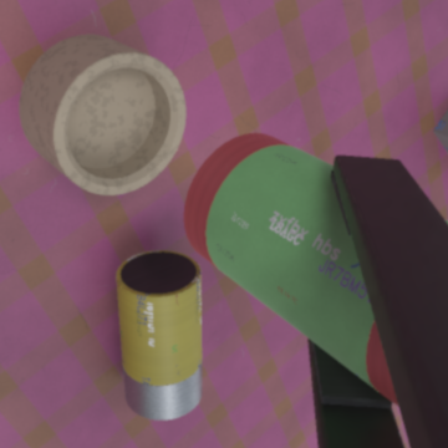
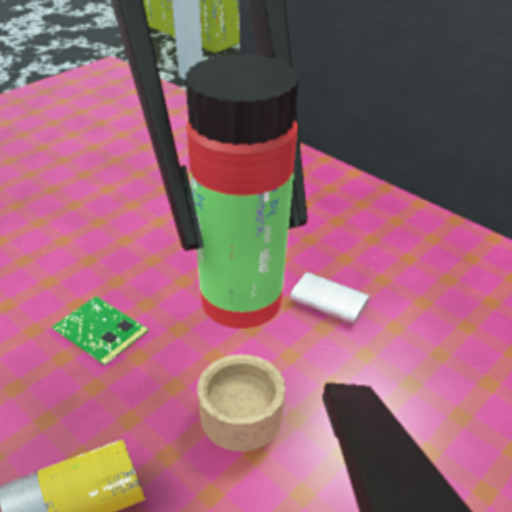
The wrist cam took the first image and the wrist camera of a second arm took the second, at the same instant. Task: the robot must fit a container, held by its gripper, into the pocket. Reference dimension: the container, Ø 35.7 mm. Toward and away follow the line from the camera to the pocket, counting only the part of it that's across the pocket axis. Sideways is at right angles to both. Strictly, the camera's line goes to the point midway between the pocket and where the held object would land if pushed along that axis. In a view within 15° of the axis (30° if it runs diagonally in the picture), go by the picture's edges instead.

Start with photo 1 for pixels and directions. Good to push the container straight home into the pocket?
Yes. It's lined up and straight, so push it straight in.
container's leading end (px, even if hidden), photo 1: [237, 196]
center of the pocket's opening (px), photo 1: [124, 126]
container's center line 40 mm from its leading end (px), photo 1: [347, 264]
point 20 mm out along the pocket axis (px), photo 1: [156, 146]
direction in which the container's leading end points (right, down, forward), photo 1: [-0.59, -0.35, 0.73]
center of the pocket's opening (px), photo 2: [241, 387]
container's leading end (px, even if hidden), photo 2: [241, 303]
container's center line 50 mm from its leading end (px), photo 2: [241, 199]
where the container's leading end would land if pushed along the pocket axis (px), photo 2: [241, 386]
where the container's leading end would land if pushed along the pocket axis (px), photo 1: [123, 125]
